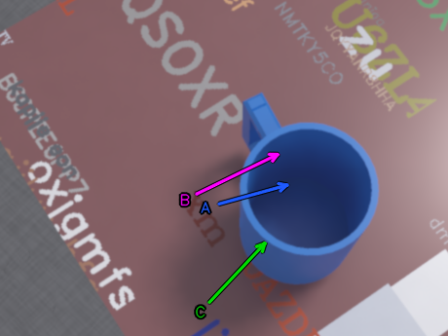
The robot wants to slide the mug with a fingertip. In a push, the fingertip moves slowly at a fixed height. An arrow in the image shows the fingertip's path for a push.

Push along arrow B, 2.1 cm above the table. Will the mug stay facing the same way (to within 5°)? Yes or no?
No
